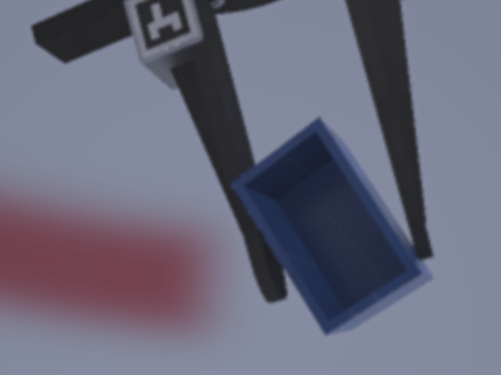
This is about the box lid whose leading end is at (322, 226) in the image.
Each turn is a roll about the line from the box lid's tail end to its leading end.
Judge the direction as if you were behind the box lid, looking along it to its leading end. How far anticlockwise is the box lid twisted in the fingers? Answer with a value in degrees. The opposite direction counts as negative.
-17
